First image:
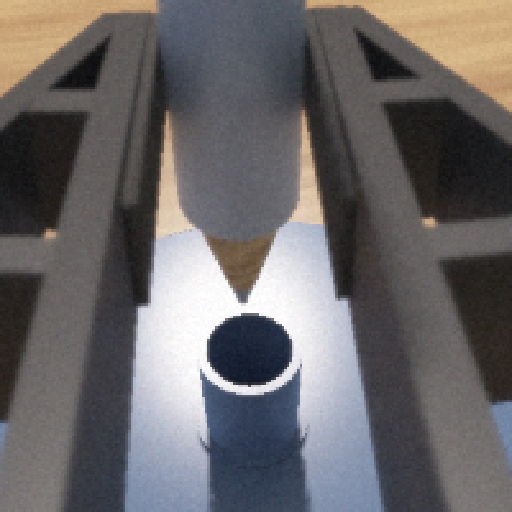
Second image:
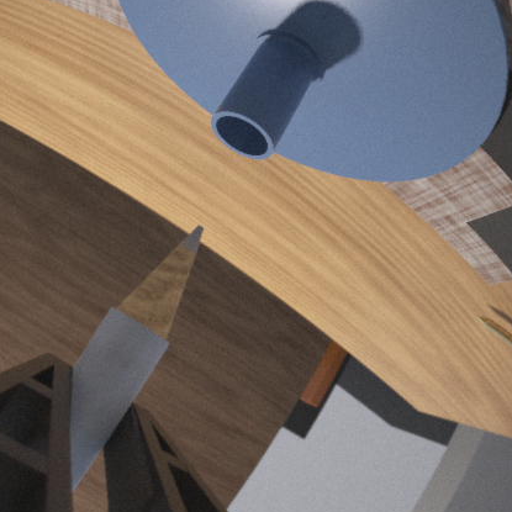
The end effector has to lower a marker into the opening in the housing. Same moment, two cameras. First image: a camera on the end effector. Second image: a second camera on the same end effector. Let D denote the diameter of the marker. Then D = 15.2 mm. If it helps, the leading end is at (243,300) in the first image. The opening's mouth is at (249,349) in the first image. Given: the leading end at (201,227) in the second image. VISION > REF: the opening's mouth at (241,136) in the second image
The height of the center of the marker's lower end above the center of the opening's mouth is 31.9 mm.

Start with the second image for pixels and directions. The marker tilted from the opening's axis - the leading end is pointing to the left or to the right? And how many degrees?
0.0°
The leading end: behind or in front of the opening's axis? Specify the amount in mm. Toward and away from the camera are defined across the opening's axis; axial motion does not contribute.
8.1 mm in front
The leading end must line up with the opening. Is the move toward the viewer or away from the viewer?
away
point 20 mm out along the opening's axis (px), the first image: (247,293)
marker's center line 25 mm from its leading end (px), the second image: (144,318)
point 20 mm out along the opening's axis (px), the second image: (207,192)
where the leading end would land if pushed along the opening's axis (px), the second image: (259,128)
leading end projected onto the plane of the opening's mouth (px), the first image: (247,390)
